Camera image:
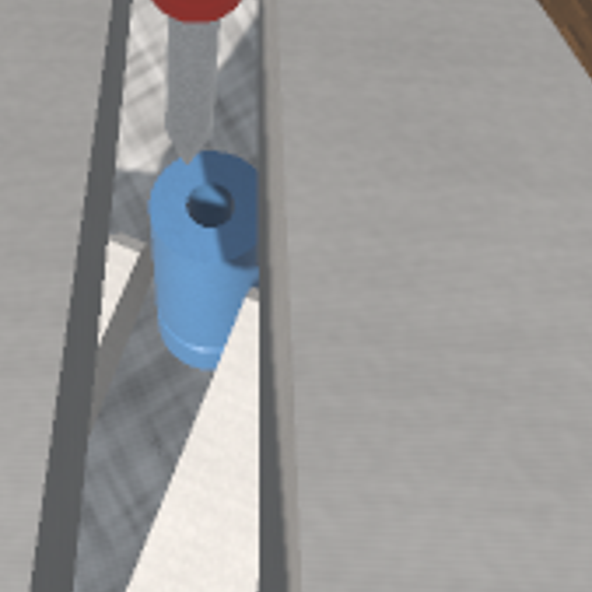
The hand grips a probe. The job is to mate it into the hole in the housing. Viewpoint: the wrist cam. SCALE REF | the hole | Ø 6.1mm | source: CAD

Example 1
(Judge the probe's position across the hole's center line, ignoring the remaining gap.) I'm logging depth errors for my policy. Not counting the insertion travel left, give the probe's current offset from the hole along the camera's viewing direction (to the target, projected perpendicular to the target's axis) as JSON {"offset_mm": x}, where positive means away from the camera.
{"offset_mm": 2}
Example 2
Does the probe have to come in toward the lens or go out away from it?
in
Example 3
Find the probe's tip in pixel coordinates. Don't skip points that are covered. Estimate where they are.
(187, 161)
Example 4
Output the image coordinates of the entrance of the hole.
(210, 205)
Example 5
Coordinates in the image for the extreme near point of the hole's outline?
(211, 227)
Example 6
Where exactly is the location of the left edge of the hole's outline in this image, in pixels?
(186, 205)
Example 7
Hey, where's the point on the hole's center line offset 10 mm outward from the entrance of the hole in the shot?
(209, 166)
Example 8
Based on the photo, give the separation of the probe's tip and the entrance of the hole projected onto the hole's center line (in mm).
8
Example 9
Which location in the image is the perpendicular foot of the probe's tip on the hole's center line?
(209, 173)
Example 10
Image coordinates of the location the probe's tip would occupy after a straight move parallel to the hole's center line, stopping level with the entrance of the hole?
(188, 192)
